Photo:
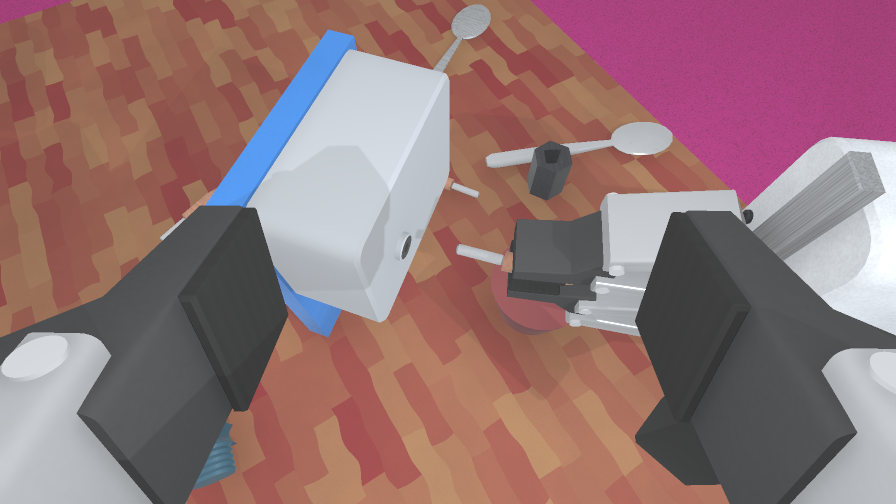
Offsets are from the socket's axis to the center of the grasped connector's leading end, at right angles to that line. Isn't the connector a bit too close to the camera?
Yes

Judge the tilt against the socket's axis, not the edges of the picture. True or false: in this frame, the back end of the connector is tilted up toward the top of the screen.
True

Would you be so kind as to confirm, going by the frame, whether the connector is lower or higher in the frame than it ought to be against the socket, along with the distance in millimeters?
Higher, 5.4 mm
